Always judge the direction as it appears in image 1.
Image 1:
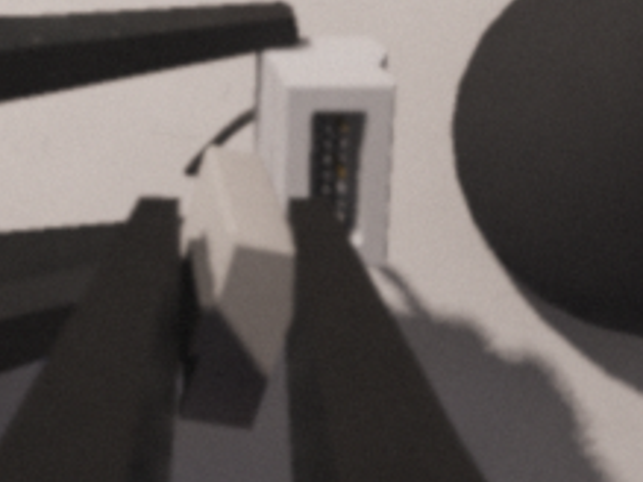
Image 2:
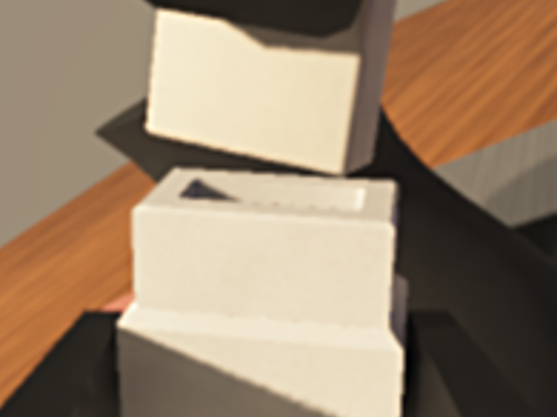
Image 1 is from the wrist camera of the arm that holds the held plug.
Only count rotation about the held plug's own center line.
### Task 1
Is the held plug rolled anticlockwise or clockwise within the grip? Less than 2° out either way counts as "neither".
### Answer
Clockwise
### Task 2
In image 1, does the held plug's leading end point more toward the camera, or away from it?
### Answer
Away
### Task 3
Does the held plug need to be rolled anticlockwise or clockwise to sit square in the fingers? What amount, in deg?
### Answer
Anticlockwise, 15.9°
